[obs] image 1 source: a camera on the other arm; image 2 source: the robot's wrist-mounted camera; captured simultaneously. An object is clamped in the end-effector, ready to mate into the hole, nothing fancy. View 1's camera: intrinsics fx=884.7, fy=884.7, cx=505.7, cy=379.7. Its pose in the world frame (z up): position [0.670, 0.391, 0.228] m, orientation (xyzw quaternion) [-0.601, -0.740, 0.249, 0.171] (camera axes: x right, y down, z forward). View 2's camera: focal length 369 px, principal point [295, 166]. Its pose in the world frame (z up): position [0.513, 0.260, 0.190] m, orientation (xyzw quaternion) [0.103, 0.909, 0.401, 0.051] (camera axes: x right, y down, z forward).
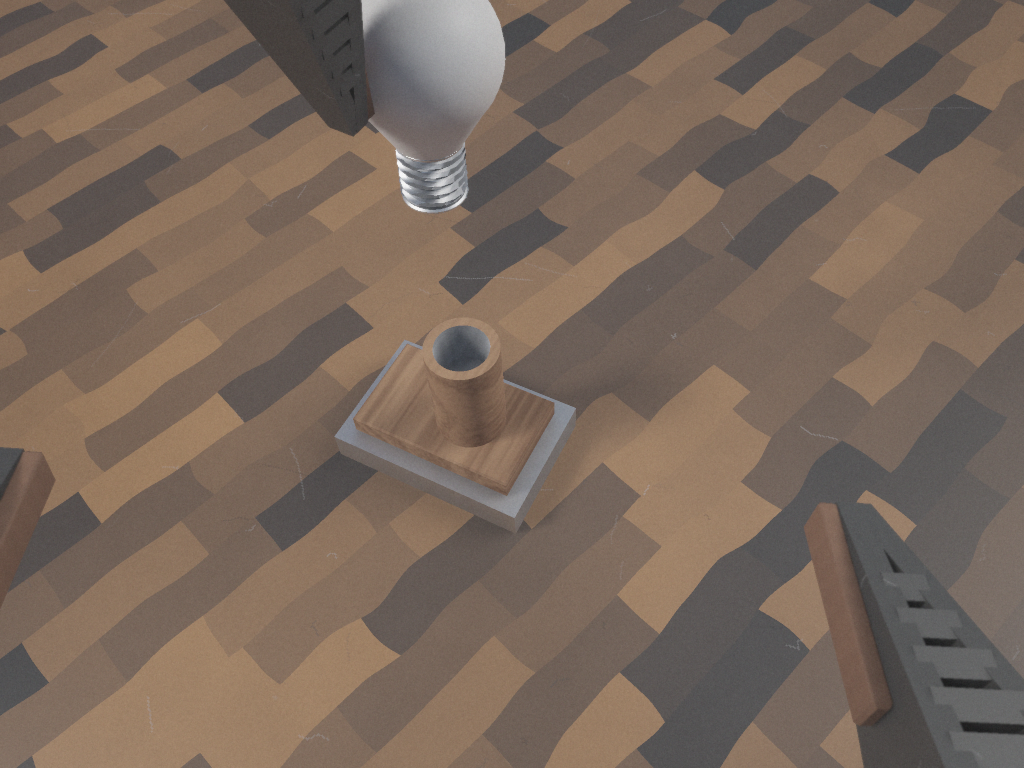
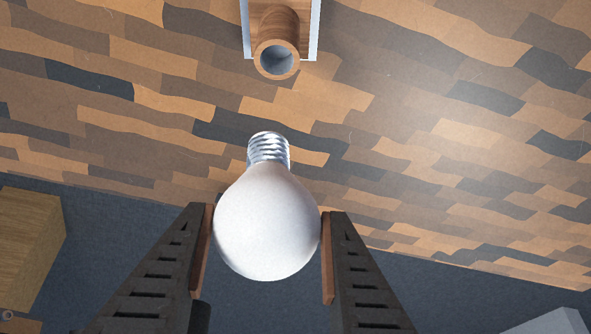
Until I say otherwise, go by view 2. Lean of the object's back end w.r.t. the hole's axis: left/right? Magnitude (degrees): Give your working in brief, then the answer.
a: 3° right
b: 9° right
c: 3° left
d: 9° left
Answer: Leading end at [268, 144]
30 mm back along its center line: [267, 220]
If it were straight, that would be at [262, 219]
The difference has a component of 5.5 px right
At about 3.58 px/mm, that's 5.5 / 3.58 = 1.5 mm
Its back end leans asin(1.5 / 30) = 3° that way, so its leading end points left
=> a

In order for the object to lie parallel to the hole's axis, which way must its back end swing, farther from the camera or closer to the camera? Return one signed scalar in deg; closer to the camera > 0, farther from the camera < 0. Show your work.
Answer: If it were straight, the object would be seen about 44° from end-on
It's seen about 45° from end-on
Its back end leans 45 - 44 = 1° farther from the camera, so its leading end points closer to the camera
=> 1

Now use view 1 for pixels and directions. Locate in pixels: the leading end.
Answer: [434, 193]

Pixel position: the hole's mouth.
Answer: [461, 348]

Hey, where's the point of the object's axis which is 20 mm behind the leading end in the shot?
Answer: [426, 110]

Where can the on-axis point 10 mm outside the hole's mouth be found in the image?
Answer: [457, 323]

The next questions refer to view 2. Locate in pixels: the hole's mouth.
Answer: [276, 60]

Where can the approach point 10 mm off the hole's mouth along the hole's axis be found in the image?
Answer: [275, 73]

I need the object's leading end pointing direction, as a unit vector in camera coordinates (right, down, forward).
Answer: [-0.04, -0.75, 0.66]

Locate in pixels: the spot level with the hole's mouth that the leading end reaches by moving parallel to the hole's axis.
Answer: [275, 59]

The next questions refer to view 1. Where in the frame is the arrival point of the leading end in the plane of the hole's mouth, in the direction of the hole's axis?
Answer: [458, 348]

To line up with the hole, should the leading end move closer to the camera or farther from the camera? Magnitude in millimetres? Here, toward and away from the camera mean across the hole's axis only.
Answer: 0.0 mm
